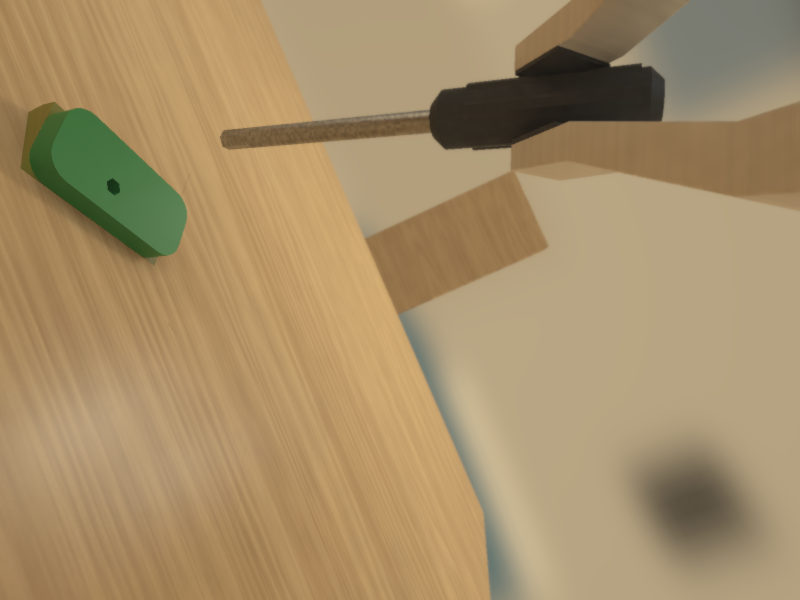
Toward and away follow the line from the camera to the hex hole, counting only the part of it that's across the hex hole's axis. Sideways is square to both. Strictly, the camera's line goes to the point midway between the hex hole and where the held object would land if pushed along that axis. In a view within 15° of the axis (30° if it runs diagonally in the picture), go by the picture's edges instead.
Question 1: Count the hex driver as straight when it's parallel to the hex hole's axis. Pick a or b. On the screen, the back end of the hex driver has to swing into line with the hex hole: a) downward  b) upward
b
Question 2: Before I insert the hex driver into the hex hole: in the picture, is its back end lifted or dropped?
Dropped
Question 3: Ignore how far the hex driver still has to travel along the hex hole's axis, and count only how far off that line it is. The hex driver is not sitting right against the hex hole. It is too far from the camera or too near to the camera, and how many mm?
Too near to the camera, by 5.4 mm.
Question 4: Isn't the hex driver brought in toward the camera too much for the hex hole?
Yes
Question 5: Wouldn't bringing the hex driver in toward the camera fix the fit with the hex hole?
No
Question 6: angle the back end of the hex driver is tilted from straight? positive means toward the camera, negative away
+5°
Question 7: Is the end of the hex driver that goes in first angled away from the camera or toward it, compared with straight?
away
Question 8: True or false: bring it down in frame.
True
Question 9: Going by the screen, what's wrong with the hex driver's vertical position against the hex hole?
It's high
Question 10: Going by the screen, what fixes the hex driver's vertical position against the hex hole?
Bring it lower
